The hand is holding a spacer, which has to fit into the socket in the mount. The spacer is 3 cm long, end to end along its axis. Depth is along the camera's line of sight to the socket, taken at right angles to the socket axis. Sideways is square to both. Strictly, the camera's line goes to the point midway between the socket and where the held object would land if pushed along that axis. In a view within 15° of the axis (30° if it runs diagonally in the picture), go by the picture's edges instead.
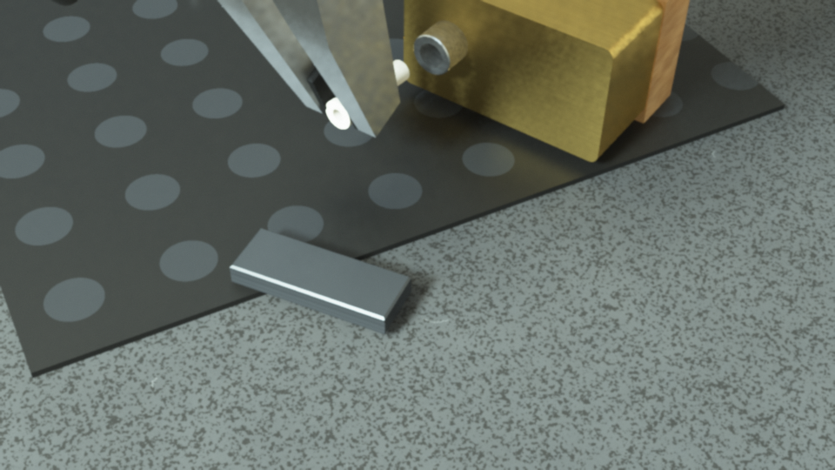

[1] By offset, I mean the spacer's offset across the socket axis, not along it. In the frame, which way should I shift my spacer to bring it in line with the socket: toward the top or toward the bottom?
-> bottom
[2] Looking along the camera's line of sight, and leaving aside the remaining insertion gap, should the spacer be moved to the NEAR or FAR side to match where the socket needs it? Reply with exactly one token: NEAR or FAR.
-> NEAR
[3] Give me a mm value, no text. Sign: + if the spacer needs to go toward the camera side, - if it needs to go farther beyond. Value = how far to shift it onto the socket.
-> 2.0
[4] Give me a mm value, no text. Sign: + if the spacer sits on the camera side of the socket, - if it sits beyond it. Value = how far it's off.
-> -2.0
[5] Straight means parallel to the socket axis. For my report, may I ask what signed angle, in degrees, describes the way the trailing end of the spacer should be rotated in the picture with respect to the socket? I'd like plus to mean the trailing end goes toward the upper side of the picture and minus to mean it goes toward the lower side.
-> -2.4°
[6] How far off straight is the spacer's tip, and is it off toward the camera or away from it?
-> 2.1°, toward the camera
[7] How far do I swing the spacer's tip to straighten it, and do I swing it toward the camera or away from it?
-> 2.1°, away from the camera
